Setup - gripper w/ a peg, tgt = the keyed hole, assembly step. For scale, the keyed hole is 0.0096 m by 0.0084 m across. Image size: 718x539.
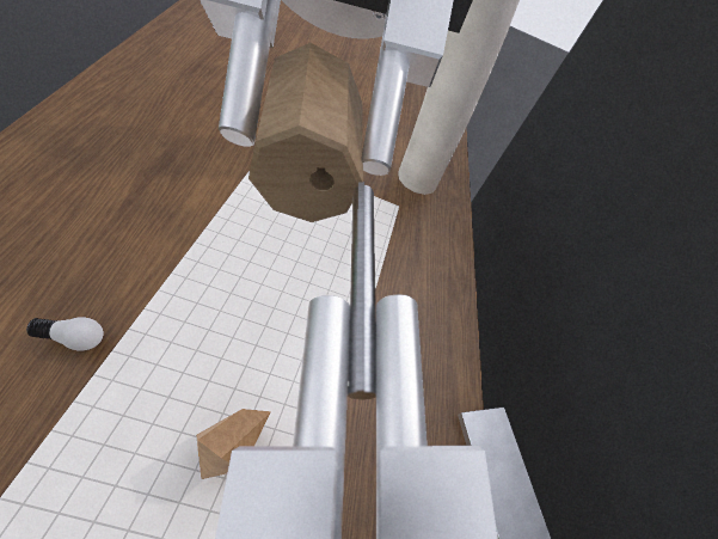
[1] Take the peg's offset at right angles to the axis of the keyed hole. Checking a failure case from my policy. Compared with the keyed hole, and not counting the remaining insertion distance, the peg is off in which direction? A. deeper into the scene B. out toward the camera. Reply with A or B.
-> A
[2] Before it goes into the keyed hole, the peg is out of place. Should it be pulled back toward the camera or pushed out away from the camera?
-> Pulled back
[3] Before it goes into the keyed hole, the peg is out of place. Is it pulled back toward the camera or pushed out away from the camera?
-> Pushed out
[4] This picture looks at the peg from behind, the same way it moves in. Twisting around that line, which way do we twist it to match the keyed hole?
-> Clockwise.
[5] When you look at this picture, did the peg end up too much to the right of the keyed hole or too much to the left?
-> right
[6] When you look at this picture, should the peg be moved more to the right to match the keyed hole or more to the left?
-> left
